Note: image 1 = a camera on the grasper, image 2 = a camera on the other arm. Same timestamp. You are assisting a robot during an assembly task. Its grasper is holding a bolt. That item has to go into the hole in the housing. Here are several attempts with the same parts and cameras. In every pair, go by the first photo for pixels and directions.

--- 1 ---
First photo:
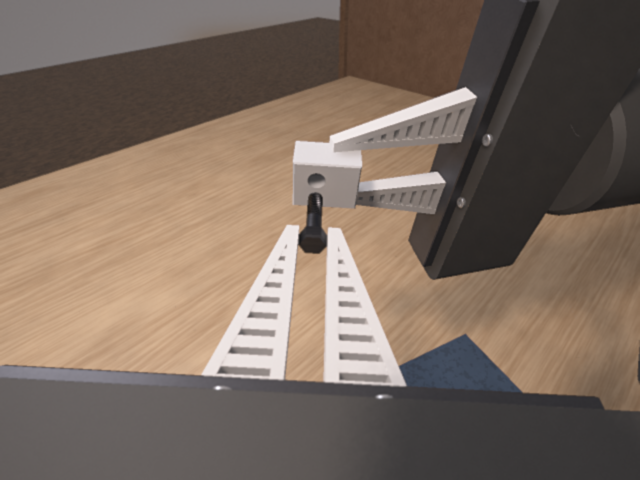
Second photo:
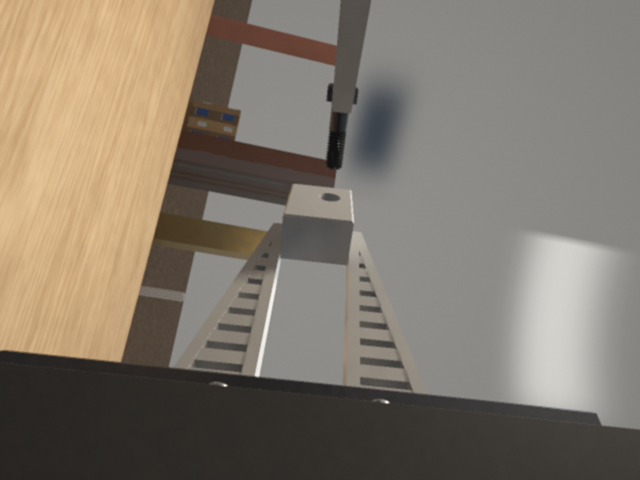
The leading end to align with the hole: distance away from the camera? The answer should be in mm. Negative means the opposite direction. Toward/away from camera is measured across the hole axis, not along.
0.0
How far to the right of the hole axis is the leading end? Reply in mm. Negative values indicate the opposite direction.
0.0
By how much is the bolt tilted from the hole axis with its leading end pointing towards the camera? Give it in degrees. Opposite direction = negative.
0
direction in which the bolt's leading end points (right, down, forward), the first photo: [0.03, -0.71, 0.70]

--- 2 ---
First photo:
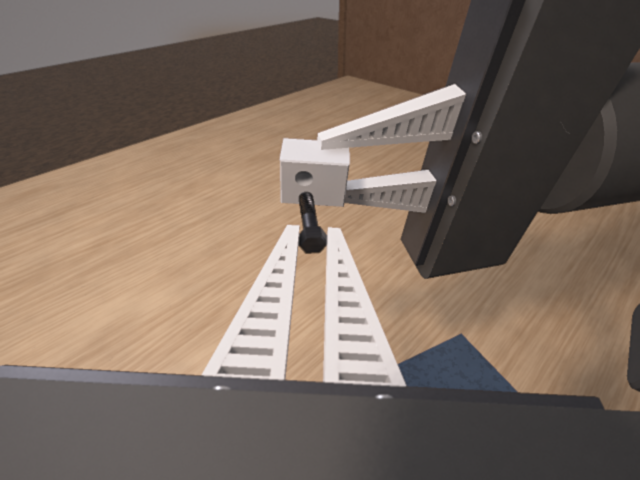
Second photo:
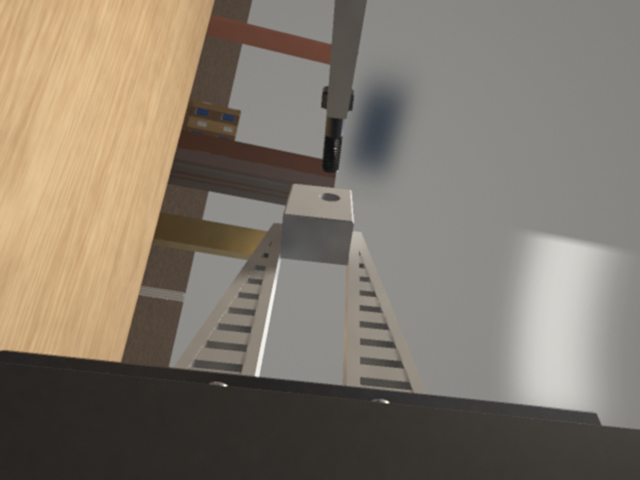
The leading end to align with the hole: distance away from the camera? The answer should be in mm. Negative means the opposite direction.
-1.0
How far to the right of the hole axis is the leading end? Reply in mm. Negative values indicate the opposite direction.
+1.4
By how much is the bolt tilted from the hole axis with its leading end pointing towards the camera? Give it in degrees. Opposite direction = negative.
0
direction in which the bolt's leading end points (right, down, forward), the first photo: [-0.13, -0.72, 0.68]
